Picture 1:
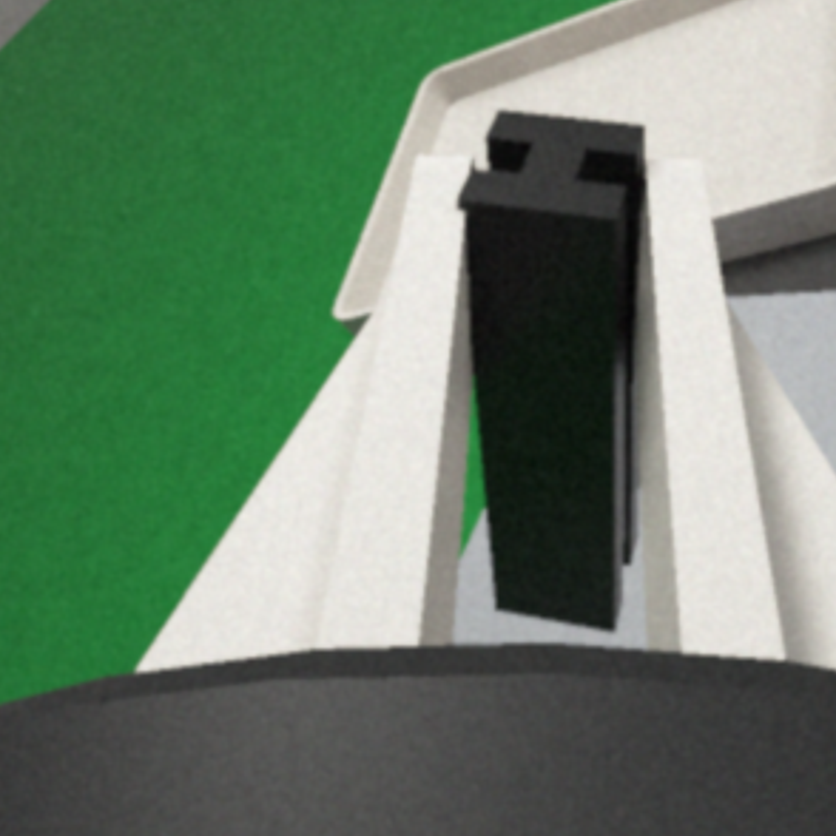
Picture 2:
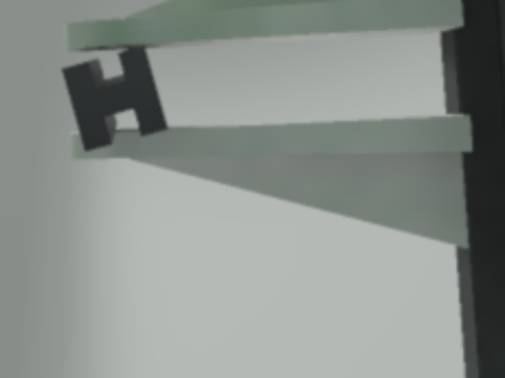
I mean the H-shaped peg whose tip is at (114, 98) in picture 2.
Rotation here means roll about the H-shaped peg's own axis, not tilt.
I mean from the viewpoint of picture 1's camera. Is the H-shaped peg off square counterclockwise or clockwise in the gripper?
Clockwise
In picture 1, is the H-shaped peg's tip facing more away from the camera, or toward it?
Away
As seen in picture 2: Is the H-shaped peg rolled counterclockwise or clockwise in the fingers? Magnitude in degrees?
Counterclockwise, 13°
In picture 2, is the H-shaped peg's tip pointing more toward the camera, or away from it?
Toward
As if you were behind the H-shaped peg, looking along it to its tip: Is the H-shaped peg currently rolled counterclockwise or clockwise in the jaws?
Clockwise
